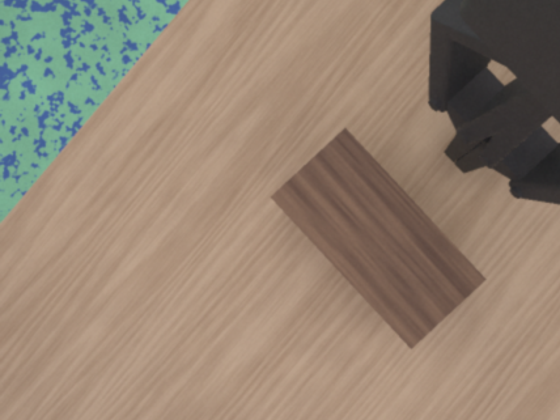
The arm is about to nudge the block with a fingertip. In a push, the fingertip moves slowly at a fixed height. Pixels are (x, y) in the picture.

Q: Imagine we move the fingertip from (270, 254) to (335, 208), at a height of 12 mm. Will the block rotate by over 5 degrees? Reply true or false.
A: true
